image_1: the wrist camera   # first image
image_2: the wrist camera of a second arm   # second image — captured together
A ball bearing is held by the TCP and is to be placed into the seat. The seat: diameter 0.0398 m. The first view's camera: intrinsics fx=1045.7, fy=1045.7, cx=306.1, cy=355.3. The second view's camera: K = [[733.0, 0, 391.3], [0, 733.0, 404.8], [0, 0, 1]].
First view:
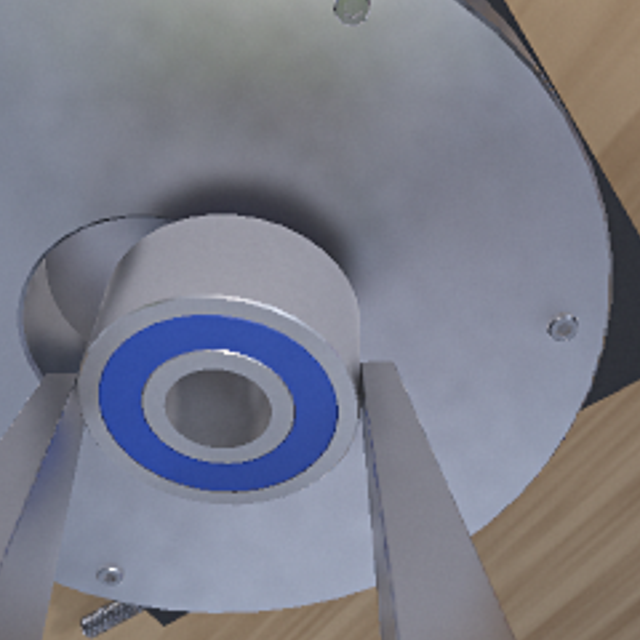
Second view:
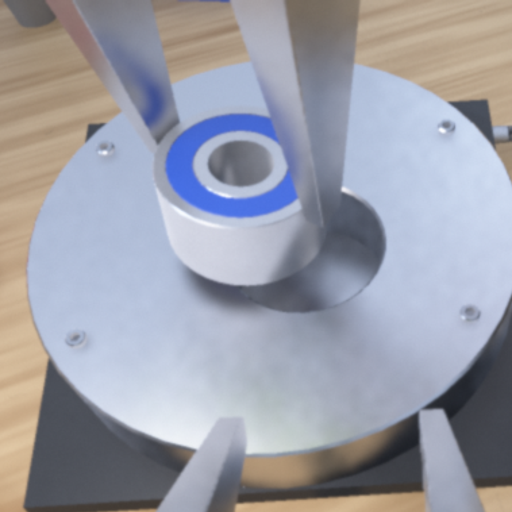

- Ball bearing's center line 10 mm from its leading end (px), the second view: [244, 193]
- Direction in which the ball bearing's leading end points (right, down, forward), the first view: [0.05, -0.64, 0.77]
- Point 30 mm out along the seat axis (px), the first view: [125, 453]
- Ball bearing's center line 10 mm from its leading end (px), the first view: [225, 366]
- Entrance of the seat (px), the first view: [150, 333]
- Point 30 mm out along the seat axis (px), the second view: [286, 154]
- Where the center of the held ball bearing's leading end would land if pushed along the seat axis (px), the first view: [233, 309]
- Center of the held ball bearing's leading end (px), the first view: [232, 324]

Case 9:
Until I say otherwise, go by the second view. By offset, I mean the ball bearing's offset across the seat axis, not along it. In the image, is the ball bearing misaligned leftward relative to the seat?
Yes

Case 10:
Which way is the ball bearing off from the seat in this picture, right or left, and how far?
Left, 12.3 mm
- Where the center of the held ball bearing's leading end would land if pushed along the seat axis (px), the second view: [251, 234]

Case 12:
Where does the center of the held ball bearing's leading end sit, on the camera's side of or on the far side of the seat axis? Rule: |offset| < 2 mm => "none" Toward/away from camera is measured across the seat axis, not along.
Far side

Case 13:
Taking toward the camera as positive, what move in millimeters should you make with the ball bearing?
6.7 mm
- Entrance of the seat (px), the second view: [304, 244]

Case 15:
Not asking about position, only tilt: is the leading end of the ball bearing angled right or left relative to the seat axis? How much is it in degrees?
7° left

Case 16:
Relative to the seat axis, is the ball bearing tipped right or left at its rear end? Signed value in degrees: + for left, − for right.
-7
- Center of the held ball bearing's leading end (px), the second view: [248, 223]

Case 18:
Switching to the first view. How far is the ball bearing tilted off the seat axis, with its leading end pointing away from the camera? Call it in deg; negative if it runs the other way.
-7
